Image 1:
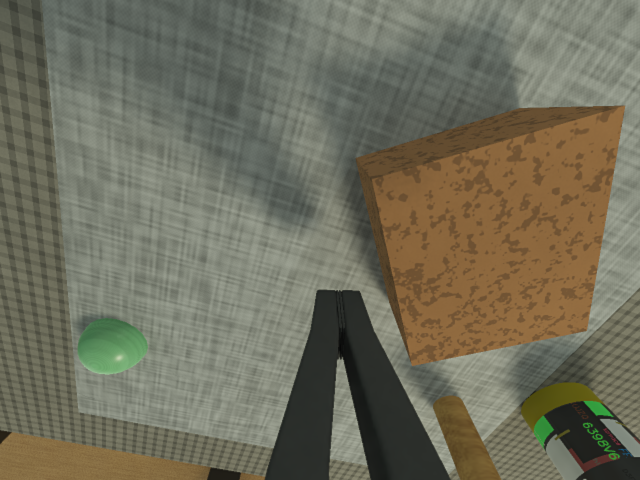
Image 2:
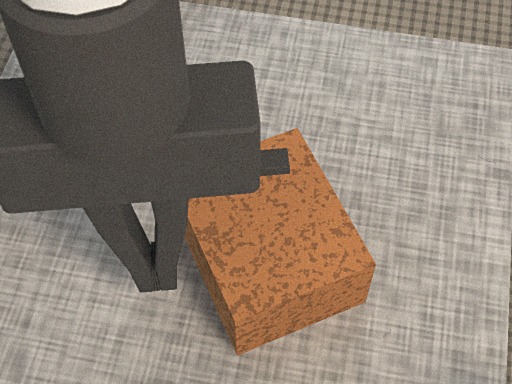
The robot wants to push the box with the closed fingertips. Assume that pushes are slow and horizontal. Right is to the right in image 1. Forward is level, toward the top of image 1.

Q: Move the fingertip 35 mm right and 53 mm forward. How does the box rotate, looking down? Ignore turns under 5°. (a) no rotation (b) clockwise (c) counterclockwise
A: b

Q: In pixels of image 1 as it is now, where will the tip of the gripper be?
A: (433, 192)

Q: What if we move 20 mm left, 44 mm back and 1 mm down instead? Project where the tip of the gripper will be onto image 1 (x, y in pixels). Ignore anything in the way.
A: (298, 369)
